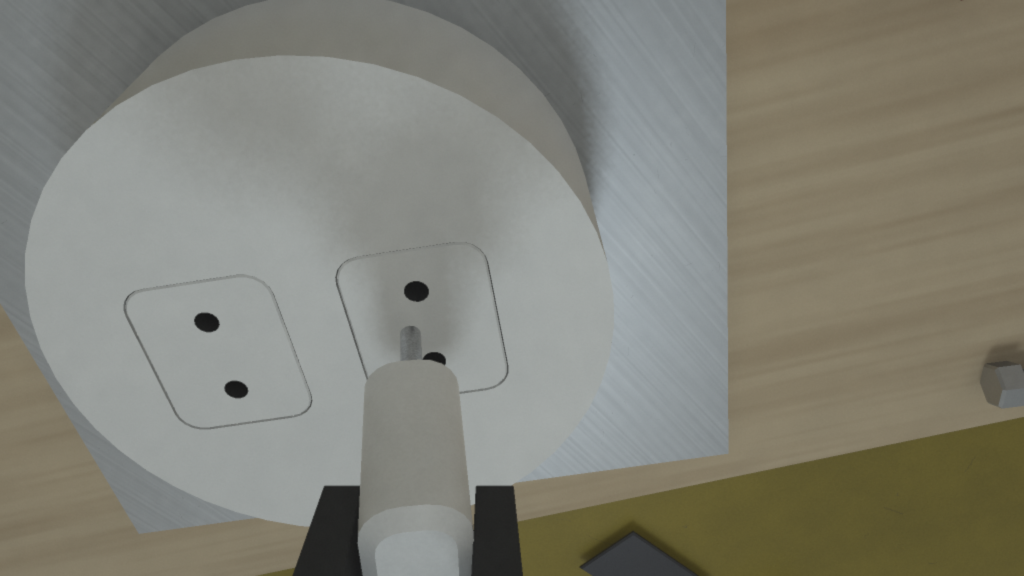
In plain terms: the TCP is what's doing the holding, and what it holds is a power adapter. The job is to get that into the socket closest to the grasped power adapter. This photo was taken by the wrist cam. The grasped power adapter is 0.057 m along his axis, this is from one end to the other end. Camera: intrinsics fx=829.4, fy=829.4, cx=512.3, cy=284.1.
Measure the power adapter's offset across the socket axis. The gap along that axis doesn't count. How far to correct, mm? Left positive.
-1.9 mm
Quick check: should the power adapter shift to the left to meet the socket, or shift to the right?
It should shift to the right.
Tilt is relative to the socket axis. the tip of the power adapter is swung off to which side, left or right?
left
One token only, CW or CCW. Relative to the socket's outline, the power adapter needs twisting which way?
CCW
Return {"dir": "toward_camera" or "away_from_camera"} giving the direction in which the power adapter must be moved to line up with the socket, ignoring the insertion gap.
{"dir": "toward_camera"}
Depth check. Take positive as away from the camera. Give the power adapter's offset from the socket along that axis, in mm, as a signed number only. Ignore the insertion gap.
+6.6
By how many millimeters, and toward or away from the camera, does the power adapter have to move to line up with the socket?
6.6 mm toward the camera.
